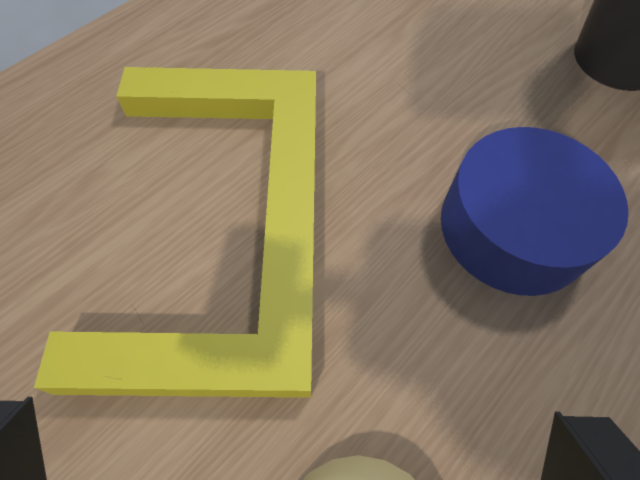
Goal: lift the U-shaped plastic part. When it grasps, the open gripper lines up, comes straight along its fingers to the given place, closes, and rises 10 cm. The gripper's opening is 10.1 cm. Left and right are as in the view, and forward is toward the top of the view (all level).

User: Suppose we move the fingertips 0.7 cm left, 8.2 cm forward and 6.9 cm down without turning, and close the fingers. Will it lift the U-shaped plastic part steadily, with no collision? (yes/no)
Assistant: yes
